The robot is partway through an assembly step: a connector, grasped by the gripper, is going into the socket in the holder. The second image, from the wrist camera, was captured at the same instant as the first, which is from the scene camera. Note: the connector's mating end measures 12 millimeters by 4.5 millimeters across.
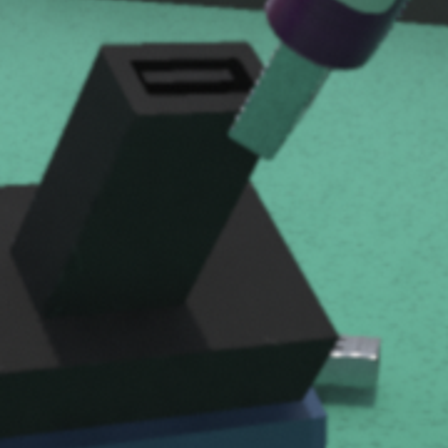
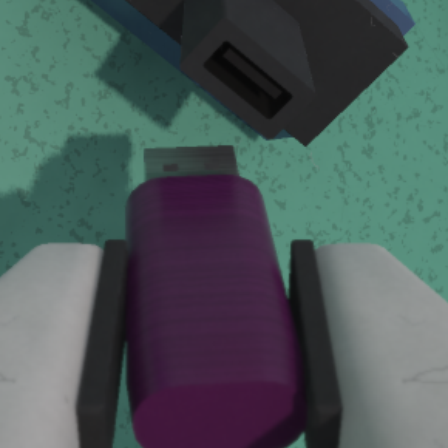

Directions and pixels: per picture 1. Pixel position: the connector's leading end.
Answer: (269, 120)

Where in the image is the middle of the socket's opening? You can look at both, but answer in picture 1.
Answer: (194, 76)

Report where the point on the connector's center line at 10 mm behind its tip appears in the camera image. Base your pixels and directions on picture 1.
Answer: (318, 36)

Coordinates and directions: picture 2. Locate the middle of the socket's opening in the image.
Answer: (248, 81)

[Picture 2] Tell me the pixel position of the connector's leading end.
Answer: (188, 160)

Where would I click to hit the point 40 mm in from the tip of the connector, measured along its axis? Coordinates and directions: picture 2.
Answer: (213, 359)

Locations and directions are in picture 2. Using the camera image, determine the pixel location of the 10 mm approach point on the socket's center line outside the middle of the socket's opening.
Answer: (251, 112)

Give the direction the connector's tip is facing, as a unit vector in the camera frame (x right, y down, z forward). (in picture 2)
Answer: [-0.08, -0.52, 0.85]

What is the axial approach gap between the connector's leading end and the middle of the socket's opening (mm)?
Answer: 6.0 mm

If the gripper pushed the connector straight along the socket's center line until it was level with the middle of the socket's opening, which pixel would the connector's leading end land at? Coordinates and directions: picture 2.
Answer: (189, 140)

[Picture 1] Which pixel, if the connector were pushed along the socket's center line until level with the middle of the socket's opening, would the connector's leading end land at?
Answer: (245, 167)

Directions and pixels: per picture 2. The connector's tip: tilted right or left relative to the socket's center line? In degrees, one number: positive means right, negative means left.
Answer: -4

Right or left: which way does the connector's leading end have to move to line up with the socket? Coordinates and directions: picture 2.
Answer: Right

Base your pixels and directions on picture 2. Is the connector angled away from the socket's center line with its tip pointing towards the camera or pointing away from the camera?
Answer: Towards

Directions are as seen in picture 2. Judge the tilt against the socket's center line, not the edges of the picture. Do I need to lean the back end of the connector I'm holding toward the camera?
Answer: Yes.

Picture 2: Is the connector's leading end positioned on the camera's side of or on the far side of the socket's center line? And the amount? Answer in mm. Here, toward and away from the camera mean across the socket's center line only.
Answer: Far side, 8.8 mm

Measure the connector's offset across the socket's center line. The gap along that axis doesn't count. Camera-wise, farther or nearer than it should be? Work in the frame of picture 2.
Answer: Farther

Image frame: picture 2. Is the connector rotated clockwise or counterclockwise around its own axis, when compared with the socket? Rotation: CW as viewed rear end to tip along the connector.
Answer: Counterclockwise

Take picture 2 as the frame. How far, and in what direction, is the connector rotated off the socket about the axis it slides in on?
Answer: 41 degrees counterclockwise

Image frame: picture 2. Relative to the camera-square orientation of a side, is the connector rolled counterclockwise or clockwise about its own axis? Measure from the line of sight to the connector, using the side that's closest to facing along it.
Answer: Clockwise

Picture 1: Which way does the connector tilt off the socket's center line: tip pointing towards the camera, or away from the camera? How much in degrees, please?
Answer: Towards, 4°
